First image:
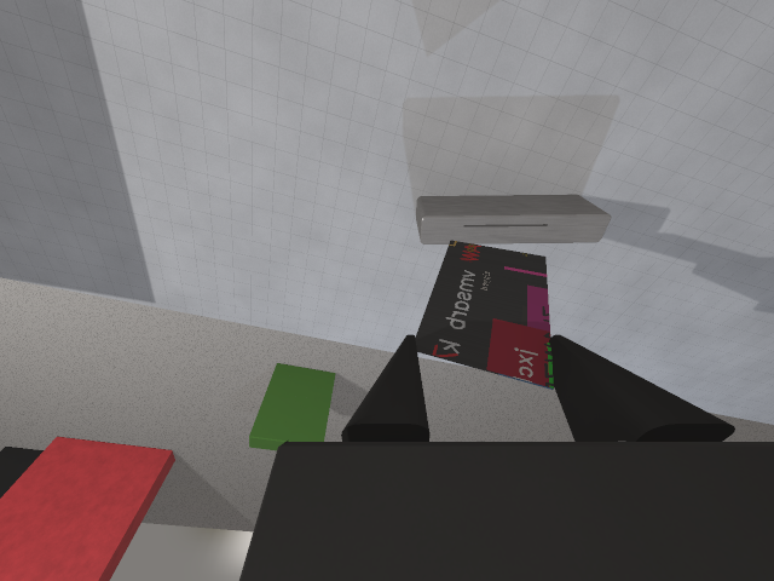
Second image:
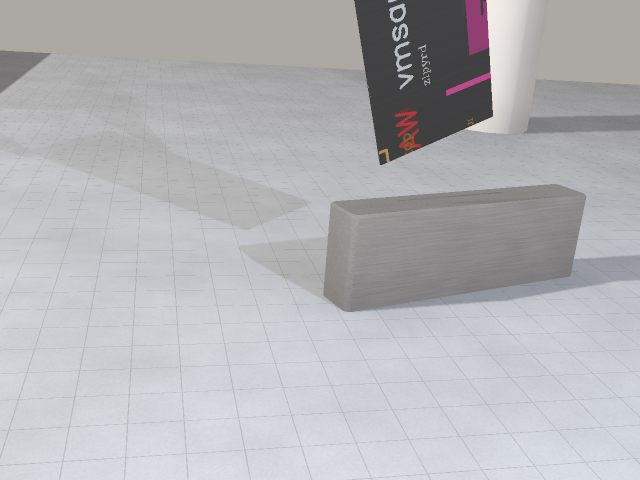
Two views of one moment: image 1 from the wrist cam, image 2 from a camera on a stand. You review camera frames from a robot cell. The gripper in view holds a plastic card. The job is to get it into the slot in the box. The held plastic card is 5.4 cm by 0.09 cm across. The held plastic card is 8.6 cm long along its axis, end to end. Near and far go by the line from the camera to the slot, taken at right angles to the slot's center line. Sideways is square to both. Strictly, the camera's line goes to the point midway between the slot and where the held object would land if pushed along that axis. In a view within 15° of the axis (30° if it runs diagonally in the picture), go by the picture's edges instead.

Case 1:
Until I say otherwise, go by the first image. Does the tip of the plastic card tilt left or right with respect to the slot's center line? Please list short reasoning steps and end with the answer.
Tip at (496, 248)
50 mm back along its center line: (487, 305)
If it were straight, that would be at (529, 301)
The difference has a component of 36.7 px left
At about 2.26 px/mm, that's 36.7 / 2.26 = 16.2 mm
Its rear end leans asin(16.2 / 50) = 19° that way, so its tip points right
Final answer: Right
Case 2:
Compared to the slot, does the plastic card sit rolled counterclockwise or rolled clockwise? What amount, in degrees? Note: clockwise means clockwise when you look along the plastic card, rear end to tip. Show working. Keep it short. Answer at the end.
Across its tip, its midline runs from (452, 240) to (542, 256)
Matched to the slot, that would run from (452, 241) to (543, 256)
So it's rolled about 1° clockwise
Final answer: Clockwise, 1°
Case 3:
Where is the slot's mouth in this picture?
(505, 225)
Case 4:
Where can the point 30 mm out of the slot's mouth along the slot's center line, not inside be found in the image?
(522, 247)
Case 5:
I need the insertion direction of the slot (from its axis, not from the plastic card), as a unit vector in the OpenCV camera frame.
[0.00, -0.60, 0.80]
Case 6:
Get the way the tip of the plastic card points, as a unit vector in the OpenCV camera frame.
[0.34, -0.64, 0.69]
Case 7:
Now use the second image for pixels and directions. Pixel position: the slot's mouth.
(451, 196)
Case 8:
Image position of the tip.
(438, 140)
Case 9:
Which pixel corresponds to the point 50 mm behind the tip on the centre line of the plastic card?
(425, 14)
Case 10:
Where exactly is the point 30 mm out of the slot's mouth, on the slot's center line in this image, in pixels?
(460, 124)
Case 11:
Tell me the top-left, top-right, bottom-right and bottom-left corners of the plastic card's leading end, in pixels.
(382, 163), (488, 117), (490, 117), (384, 164)
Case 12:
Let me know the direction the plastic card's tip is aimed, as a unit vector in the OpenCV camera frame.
[0.18, 0.82, 0.55]
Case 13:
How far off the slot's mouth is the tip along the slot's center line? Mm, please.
24.8 mm
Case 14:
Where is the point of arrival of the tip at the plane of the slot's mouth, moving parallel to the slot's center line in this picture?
(430, 200)
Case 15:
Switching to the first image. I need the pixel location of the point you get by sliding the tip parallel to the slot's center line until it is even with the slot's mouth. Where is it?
(484, 230)
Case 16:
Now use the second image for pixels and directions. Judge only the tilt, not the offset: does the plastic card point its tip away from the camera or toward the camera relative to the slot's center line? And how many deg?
Away, 17°
